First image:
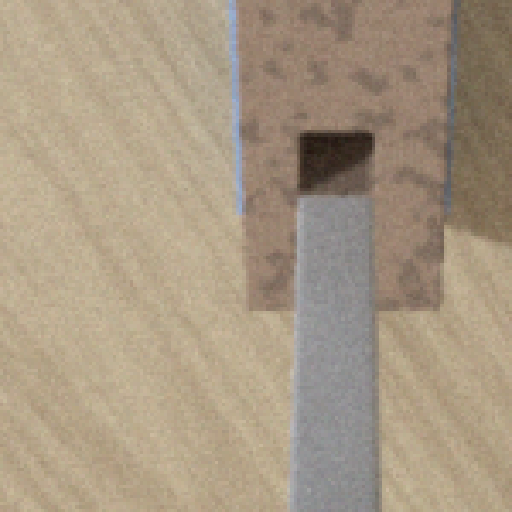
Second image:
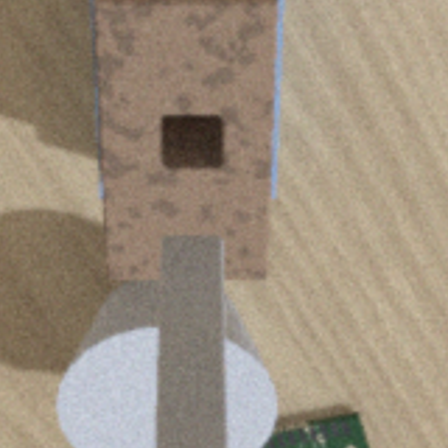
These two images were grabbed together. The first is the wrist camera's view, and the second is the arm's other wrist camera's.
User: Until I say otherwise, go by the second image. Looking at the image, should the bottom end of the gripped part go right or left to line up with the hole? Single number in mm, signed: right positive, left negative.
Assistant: -0.1
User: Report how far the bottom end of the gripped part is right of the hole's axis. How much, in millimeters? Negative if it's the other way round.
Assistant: +0.1
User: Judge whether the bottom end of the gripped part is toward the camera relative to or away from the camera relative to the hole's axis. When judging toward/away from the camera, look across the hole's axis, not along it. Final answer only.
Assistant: Away
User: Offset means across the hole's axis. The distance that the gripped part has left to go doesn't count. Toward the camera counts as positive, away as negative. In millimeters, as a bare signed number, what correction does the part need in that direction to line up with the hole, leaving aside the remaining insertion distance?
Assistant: 4.8
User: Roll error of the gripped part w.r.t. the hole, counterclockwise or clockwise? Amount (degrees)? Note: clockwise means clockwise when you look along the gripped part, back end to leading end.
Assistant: 0.0 deg
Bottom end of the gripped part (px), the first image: [336, 227]
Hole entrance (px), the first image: [337, 164]
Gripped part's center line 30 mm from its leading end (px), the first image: [335, 427]
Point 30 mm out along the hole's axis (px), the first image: [337, 336]
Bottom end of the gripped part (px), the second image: [192, 259]
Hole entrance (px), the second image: [191, 142]
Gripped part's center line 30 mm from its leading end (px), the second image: [191, 433]
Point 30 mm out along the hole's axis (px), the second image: [191, 290]
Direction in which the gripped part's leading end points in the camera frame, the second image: [0.00, -0.64, 0.77]
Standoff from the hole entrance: 18.5 mm
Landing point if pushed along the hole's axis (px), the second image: [192, 172]
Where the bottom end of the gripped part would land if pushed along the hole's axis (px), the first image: [336, 127]
